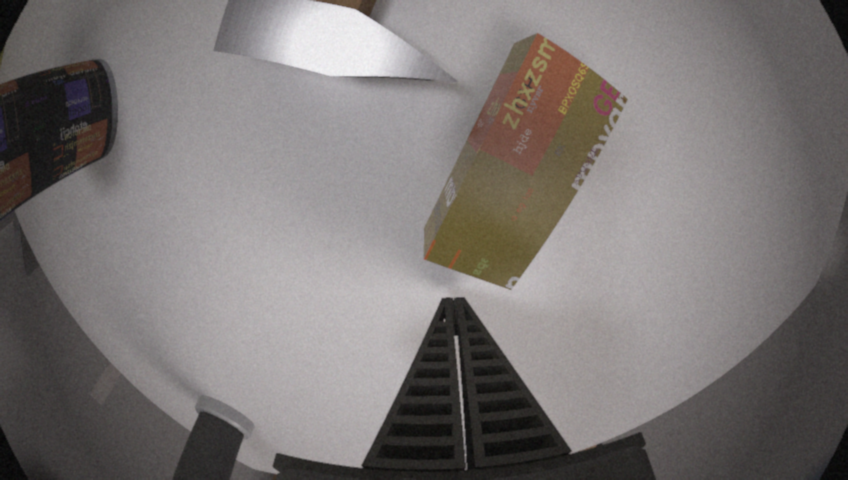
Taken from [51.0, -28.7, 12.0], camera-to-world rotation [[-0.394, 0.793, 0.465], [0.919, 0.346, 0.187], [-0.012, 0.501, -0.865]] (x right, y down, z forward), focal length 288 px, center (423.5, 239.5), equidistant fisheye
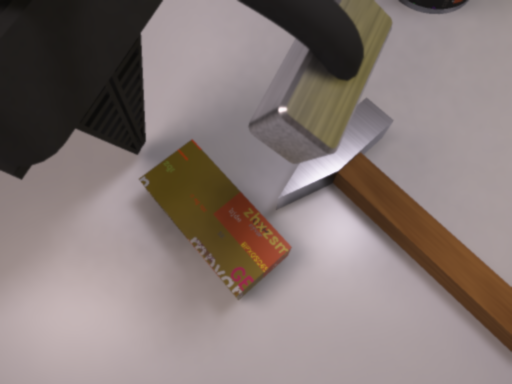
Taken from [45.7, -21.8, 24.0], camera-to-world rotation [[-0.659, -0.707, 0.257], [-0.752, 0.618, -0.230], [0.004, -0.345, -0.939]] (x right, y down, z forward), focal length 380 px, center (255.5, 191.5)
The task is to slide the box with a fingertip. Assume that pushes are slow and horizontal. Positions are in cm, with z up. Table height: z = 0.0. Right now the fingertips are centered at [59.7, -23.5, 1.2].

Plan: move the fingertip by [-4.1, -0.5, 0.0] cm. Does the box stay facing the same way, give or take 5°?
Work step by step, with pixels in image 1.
The push goes from [452, 303] to [485, 235].
In image 1, it goes mostly up.
The center of mass is at [518, 167].
The push's line passes through the center of mass.
Pushing up, through the center of mass, slides it with almost no turn.
Answer: Yes.
